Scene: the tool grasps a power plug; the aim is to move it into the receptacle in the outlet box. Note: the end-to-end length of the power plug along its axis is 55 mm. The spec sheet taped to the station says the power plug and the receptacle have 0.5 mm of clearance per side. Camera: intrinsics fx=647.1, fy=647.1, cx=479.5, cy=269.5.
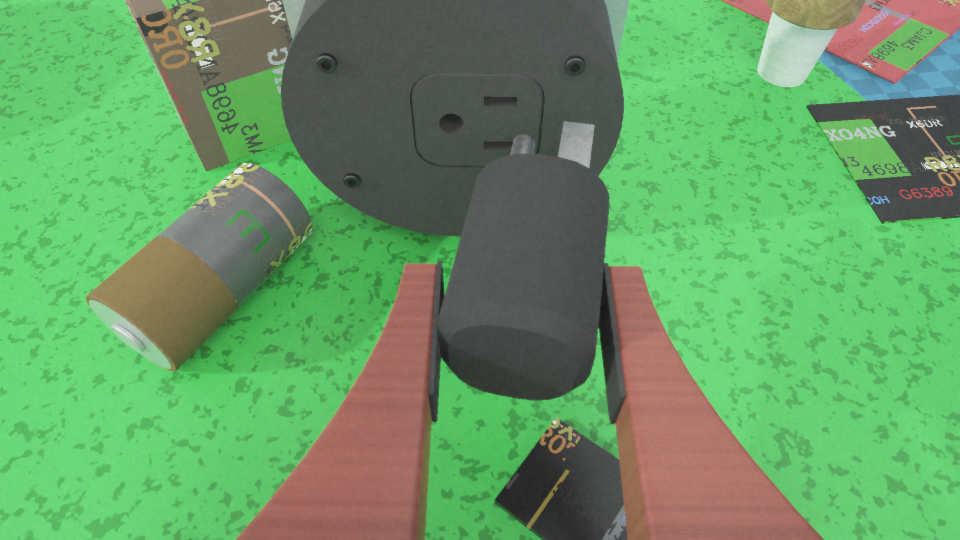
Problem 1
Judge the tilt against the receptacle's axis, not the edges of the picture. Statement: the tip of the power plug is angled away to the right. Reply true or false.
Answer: true
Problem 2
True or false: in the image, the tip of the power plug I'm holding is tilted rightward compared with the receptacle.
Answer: True
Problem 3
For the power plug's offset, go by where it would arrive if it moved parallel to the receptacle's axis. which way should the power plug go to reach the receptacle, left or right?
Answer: left
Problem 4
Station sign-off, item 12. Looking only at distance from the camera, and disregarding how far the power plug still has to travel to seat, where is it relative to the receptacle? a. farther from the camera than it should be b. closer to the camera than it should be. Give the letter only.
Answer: b
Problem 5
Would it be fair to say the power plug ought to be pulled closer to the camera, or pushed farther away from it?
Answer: pushed
